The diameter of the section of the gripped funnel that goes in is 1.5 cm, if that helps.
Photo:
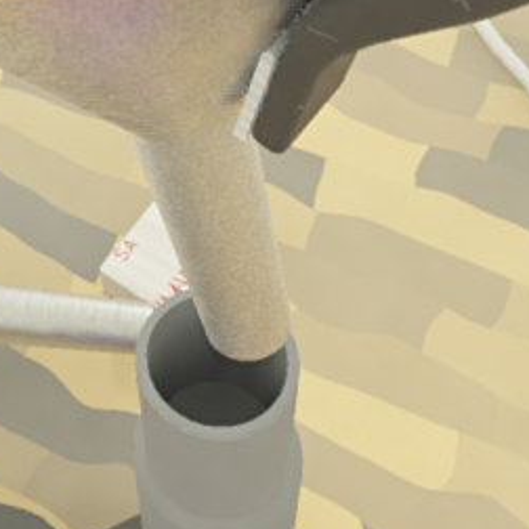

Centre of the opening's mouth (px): (216, 358)
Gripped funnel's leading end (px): (248, 322)
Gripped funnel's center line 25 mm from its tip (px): (215, 208)
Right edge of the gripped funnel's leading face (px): (291, 321)
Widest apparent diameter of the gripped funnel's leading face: 86 px
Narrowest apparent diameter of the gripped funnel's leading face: 73 px
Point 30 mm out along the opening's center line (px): (216, 257)
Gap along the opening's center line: 12 mm
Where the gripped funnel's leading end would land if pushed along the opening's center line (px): (246, 360)
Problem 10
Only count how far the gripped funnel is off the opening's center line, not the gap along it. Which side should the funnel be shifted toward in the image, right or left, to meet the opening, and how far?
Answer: Left, 4 mm
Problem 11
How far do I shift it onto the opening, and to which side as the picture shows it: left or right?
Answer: 4 mm to the left
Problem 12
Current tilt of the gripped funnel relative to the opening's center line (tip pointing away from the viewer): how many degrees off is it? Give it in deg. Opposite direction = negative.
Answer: -7.5
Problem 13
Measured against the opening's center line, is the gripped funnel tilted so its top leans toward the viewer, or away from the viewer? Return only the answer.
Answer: Away
